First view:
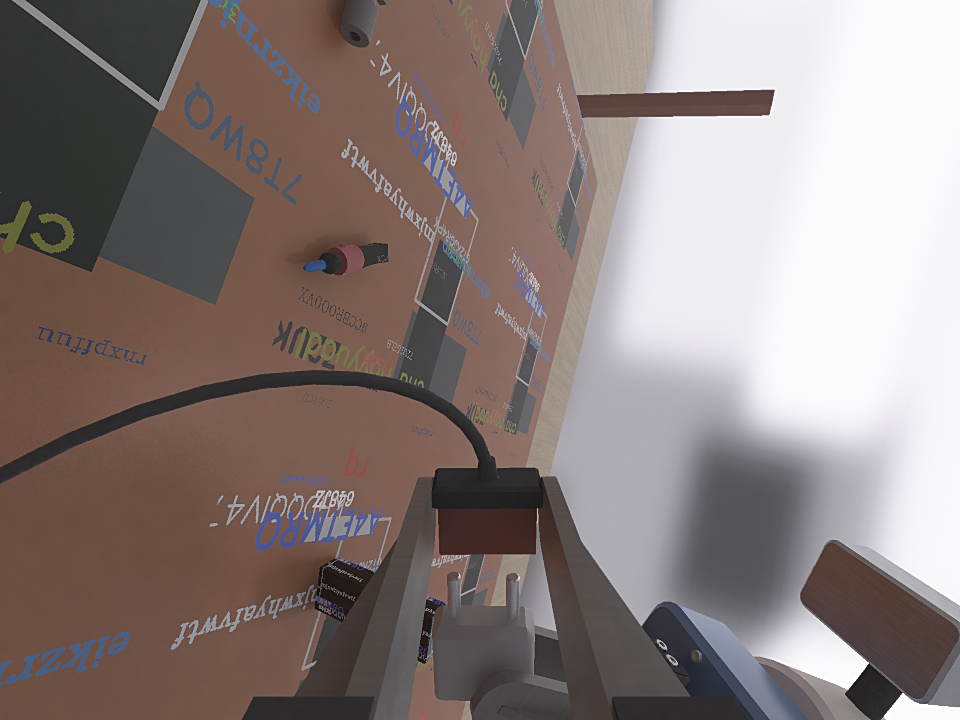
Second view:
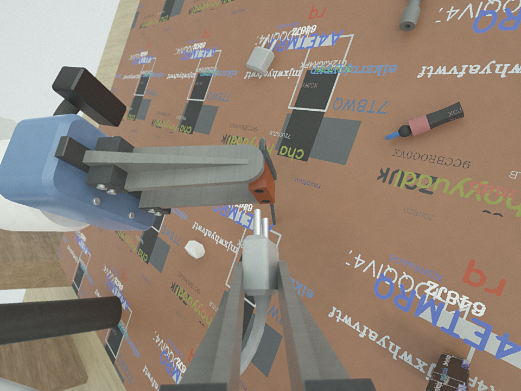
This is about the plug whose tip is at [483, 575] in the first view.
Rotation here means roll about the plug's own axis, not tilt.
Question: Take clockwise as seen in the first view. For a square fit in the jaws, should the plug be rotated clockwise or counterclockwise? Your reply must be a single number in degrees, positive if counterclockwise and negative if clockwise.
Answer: +15
